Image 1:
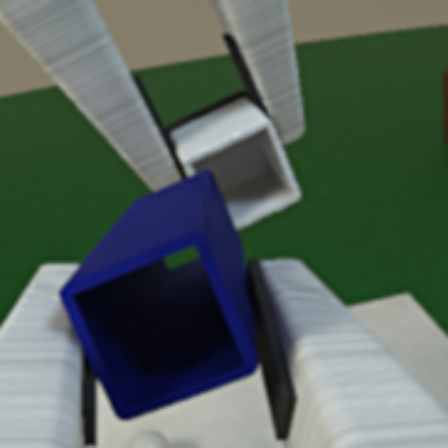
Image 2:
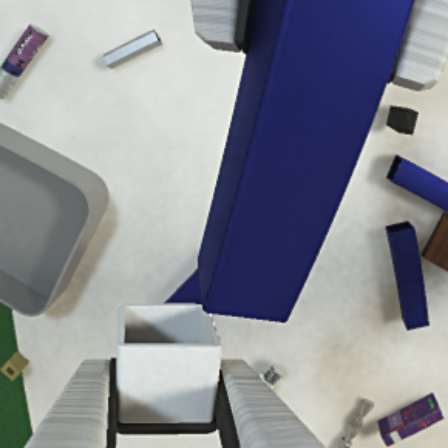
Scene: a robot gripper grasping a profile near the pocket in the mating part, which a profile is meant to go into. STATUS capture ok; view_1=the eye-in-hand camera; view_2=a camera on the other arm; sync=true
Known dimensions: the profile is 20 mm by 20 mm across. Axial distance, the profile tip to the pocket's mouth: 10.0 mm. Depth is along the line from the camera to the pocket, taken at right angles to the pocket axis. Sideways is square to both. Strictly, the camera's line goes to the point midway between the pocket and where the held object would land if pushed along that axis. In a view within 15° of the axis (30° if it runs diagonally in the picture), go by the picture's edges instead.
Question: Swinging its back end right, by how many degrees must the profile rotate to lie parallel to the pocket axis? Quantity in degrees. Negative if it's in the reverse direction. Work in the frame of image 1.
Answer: 4
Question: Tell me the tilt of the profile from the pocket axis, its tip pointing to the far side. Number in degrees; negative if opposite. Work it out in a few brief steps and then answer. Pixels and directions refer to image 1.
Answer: Tip at (187, 223)
50 mm back along its center line: (174, 272)
If it were straight, that would be at (240, 343)
The difference has a component of 83.4 px to the near side
At about 4.88 px/mm, that's 83.4 / 4.88 = 17.1 mm
Its back end leans asin(17.1 / 50) = 20° that way, so its tip points to the far side
=> 20
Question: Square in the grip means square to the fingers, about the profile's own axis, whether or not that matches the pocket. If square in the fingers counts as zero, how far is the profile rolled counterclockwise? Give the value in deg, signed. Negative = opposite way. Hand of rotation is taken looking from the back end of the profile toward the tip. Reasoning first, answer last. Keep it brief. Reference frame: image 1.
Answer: Across its tip, its midline runs from (148, 239) to (227, 207)
Square in the fingers, that would run from (145, 223) to (230, 224)
So it's rolled about 23° counterclockwise
=> 23
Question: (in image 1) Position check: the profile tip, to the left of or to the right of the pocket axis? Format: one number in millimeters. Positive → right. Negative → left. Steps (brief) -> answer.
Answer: Tip at (187, 223), pocket at (244, 180)
Gap along the axis ≈ 10.0 mm
Pushed straight in, it lands at (180, 206)
Its miss has a component of 69.0 px left
Scale that way ≈ 4.07 px/mm
Offset = 69.0 / 4.07 = 17.0 mm
=> -17.0
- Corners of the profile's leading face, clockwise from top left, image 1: (131, 201), (210, 167), (243, 246), (165, 278)
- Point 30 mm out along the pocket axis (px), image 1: (280, 232)
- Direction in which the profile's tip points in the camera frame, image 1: [0.14, -0.22, 0.97]
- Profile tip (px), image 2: (241, 287)
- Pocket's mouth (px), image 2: (166, 323)
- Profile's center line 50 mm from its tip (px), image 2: (307, 81)
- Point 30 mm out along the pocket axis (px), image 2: (171, 199)
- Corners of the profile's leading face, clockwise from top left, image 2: (196, 255), (273, 266), (288, 323), (202, 312)
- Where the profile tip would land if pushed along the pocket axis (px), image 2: (236, 325)
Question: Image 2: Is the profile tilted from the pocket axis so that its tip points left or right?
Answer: Left
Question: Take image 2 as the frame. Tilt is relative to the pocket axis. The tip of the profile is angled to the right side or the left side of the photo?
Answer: It is angled to the left side.
